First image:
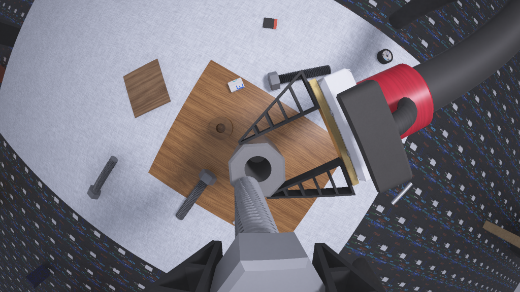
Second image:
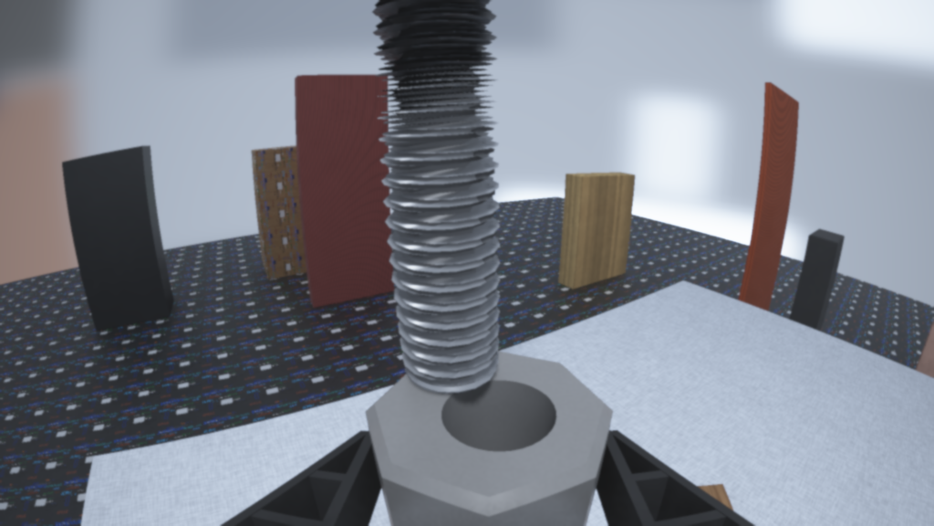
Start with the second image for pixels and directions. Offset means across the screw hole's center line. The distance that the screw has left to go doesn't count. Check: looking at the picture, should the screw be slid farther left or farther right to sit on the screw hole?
Farther right

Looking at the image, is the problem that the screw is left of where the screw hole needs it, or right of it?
It's left of it.

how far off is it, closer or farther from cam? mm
farther, 15 mm

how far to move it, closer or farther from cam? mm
closer, 15 mm

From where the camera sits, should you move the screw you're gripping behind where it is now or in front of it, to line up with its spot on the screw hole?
In front

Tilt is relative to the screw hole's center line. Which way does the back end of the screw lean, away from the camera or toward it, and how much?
Toward the camera, 5 degrees.
